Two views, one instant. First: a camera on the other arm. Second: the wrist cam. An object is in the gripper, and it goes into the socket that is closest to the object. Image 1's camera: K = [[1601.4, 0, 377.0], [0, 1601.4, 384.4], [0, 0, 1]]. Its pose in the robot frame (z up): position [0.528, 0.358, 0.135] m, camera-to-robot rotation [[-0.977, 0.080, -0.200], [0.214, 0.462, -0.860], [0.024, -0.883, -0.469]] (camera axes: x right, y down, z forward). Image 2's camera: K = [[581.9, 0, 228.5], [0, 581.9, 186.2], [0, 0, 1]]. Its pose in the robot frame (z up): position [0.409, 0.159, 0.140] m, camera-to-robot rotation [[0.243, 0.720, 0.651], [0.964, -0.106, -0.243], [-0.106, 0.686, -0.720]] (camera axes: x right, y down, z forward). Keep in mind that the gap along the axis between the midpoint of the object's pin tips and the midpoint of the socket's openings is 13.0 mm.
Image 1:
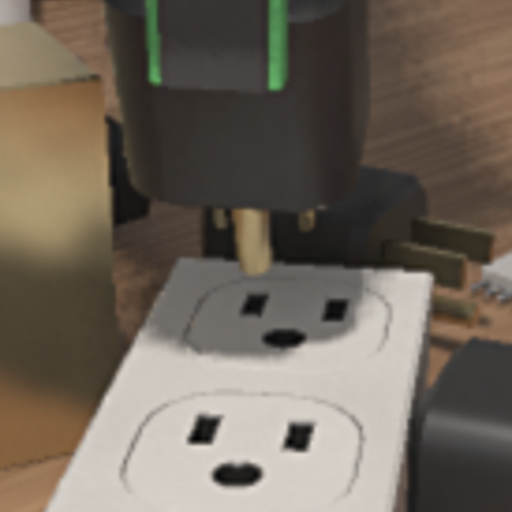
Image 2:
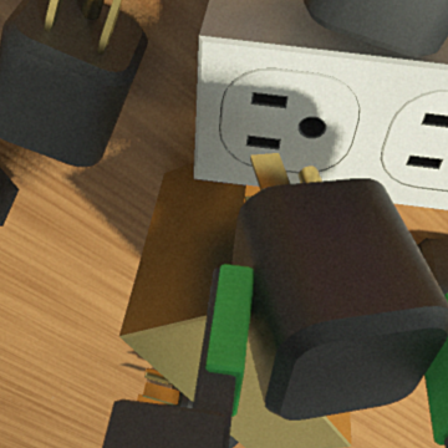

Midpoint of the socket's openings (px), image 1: [290, 321]
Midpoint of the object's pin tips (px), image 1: [261, 240]
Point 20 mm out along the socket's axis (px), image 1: [289, 198]
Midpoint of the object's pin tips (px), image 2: [282, 174]
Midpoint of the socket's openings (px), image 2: [287, 124]
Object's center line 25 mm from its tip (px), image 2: [315, 260]
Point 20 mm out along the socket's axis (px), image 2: [284, 181]
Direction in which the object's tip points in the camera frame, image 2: [-0.20, -0.70, 0.69]
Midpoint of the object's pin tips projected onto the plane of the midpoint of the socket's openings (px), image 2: [284, 138]
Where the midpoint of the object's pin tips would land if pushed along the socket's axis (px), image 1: [262, 319]
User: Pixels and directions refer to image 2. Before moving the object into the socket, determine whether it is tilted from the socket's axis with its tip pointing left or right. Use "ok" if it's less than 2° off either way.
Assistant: Left
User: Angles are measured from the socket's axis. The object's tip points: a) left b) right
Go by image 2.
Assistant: a
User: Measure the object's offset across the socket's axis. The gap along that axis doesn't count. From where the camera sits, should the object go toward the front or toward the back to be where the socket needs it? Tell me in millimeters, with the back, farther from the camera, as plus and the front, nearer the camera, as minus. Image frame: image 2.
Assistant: -4.3 mm
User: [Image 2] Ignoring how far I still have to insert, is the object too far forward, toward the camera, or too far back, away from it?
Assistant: It's too far back.
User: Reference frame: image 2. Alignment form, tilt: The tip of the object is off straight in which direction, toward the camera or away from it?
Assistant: The tip is off straight by 2° toward the camera.
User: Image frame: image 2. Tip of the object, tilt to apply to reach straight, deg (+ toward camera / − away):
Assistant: -2°
